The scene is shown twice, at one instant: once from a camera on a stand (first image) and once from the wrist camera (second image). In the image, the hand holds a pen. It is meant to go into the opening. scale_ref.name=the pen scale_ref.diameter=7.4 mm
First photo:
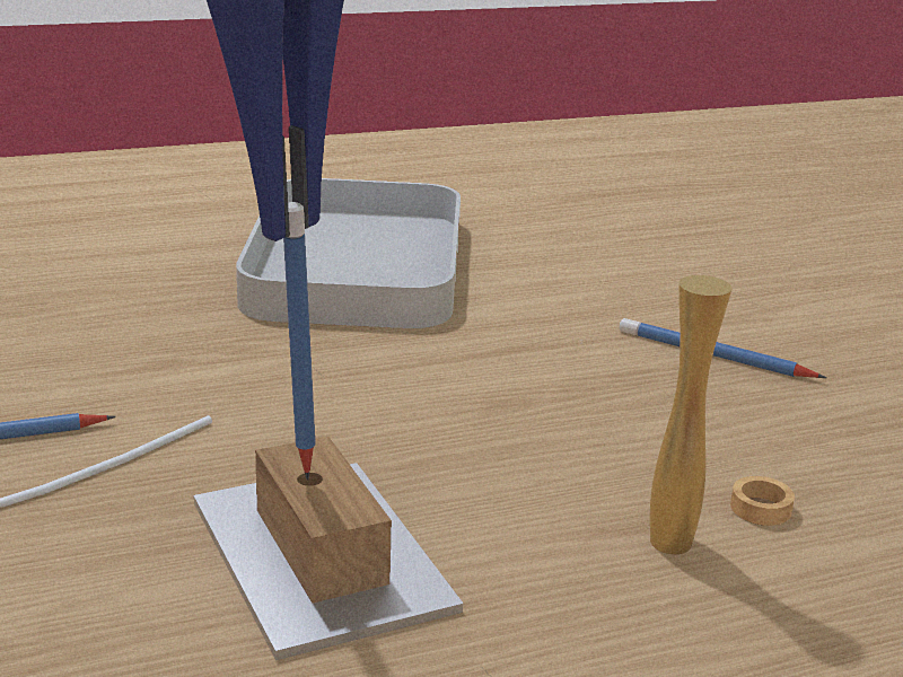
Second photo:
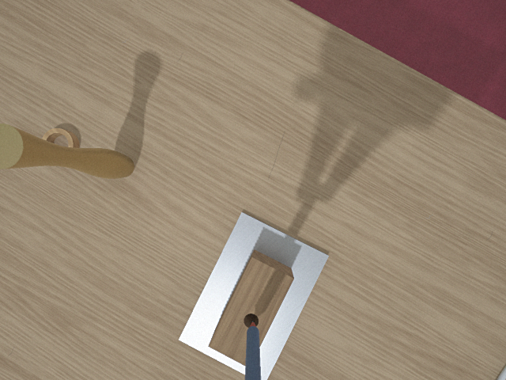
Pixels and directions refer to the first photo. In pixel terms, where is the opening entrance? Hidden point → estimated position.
[309, 479]
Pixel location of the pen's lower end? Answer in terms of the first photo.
[307, 479]
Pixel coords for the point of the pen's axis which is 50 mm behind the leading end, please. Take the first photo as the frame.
[301, 363]
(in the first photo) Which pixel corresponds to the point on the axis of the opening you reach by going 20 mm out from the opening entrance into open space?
[309, 432]
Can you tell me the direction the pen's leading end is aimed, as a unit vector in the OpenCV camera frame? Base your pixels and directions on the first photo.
[-0.01, 0.89, 0.46]
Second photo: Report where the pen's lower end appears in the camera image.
[252, 321]
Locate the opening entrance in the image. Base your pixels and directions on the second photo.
[251, 321]
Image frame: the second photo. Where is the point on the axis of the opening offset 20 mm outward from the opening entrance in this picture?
[249, 334]
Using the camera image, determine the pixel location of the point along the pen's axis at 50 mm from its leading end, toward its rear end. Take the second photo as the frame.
[252, 363]
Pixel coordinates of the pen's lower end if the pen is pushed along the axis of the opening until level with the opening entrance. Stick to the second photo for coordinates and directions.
[253, 321]
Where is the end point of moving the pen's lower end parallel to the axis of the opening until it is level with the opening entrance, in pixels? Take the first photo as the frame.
[307, 480]
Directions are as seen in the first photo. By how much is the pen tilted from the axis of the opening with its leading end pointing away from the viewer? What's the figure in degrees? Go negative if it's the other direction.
2
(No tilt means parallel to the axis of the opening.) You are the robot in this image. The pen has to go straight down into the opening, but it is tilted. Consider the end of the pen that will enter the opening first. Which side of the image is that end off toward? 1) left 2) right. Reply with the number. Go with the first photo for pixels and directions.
2
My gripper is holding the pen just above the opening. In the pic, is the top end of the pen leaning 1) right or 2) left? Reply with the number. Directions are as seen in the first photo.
2
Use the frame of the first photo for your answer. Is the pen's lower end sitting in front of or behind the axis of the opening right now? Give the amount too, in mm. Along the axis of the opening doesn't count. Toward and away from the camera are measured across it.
in front, 0.7 mm
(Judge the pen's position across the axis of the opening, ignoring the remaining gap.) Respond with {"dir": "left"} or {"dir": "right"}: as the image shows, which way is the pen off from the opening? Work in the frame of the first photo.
{"dir": "left"}
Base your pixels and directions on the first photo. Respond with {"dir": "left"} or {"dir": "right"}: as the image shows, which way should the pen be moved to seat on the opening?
{"dir": "right"}
